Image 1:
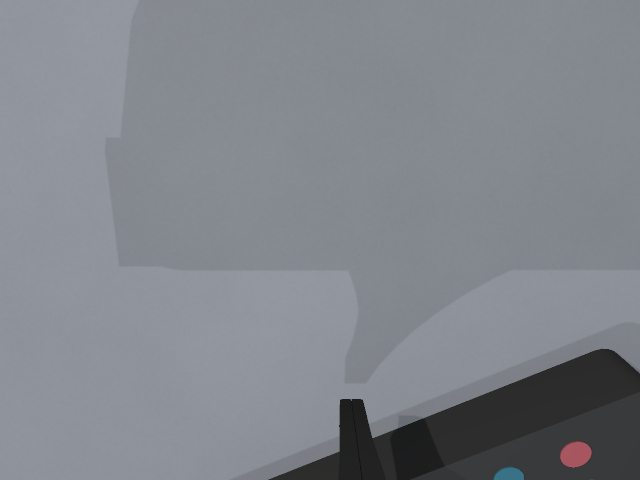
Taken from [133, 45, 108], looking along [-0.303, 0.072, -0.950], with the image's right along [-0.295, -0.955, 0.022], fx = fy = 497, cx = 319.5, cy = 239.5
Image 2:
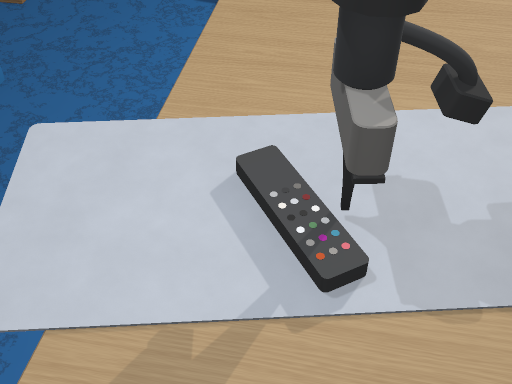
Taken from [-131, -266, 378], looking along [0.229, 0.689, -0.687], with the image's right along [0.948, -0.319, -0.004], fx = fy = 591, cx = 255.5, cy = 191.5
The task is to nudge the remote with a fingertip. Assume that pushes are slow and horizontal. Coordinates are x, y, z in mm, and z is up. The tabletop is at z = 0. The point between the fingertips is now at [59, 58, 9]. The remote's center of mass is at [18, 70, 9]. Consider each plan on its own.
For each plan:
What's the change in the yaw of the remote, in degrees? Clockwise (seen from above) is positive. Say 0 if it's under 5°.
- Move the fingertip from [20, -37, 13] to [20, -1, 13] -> 0
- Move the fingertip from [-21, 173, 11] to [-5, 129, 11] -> 0
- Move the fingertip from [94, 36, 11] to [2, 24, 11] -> 28
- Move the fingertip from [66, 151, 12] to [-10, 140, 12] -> -22
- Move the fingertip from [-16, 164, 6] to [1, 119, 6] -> 0
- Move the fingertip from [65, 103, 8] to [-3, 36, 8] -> 26
